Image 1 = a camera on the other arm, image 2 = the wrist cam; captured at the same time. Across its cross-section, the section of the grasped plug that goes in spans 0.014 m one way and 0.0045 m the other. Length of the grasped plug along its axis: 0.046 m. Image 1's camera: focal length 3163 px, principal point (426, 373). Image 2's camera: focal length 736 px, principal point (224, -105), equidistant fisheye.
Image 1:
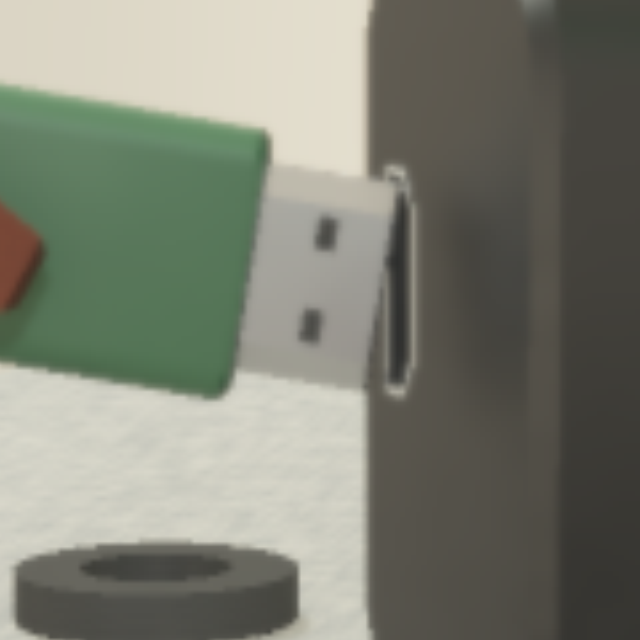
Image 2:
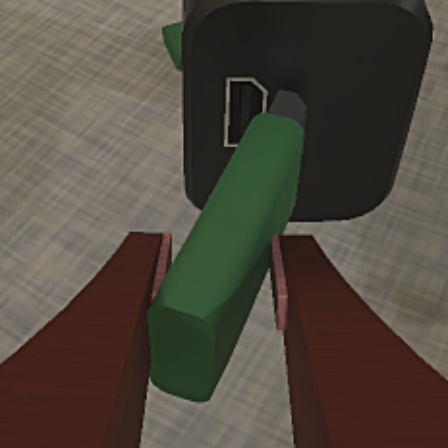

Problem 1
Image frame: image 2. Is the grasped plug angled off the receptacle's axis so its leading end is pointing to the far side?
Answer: Yes

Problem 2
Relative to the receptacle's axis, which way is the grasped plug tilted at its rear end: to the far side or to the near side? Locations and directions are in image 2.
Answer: Near side

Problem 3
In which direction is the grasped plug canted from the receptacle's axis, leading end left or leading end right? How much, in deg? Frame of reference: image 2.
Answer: 17.6 degrees right

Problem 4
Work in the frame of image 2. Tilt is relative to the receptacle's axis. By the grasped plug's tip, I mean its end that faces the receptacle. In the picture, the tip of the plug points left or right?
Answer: right
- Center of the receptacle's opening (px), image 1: (400, 282)
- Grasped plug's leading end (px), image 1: (384, 289)
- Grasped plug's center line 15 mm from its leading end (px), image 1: (161, 250)
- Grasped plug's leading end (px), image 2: (290, 128)
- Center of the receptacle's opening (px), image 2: (245, 114)
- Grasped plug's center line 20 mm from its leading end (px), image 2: (252, 211)
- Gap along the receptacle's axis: 3.3 mm
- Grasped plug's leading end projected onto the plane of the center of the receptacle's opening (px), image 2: (289, 113)
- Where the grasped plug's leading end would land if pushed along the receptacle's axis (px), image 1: (430, 287)

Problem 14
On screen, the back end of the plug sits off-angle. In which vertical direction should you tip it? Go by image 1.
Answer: Down

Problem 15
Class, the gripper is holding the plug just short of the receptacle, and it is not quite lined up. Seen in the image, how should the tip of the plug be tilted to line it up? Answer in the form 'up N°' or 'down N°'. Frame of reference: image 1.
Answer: up 11.3°
